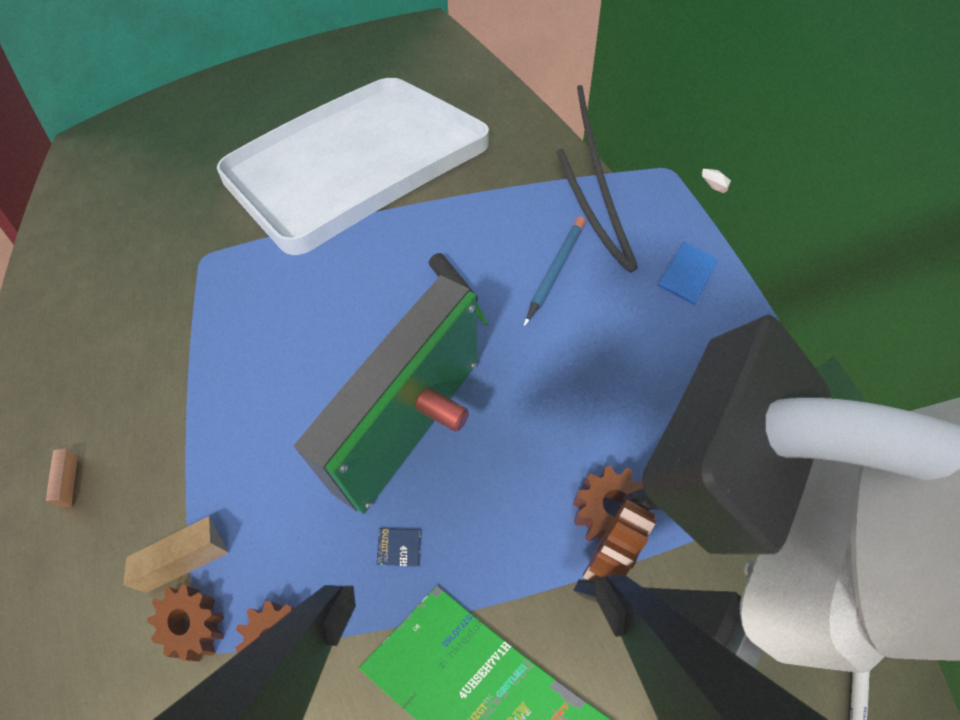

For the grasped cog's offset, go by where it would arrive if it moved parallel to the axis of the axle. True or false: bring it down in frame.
False

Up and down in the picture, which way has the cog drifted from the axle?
Down

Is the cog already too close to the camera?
Yes
